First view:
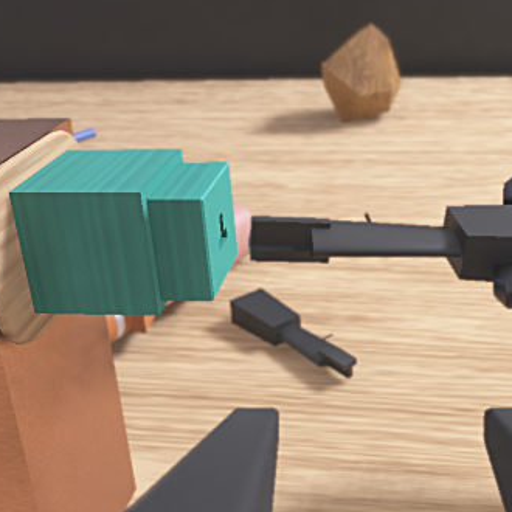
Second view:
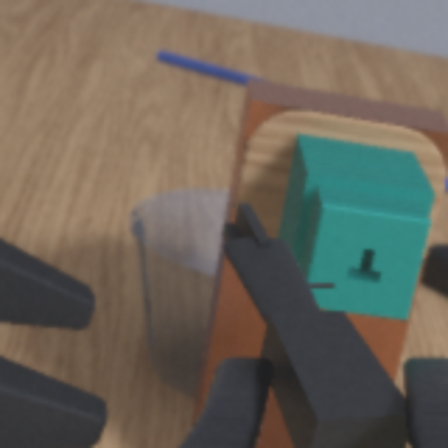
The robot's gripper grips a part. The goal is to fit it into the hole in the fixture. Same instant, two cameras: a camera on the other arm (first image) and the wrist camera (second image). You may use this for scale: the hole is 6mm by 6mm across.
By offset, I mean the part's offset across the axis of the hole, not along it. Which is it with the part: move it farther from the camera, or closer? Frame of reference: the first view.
Move it farther from the camera, 26 mm.
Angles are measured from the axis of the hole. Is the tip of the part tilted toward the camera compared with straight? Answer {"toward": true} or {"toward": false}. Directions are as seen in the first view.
{"toward": true}
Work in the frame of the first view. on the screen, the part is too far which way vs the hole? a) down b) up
a
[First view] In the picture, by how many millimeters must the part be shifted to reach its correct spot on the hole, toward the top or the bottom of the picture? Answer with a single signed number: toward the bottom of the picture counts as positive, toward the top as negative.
-1 mm
